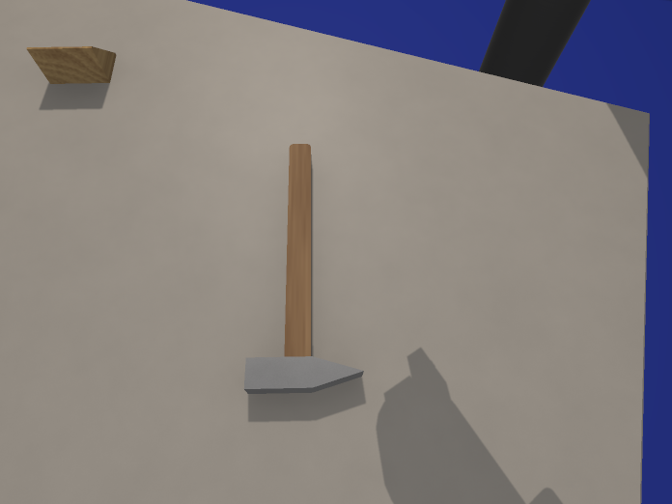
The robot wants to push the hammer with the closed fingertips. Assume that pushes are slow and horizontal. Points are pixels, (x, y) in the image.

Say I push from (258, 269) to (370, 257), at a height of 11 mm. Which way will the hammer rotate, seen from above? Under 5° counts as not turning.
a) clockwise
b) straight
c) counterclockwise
a
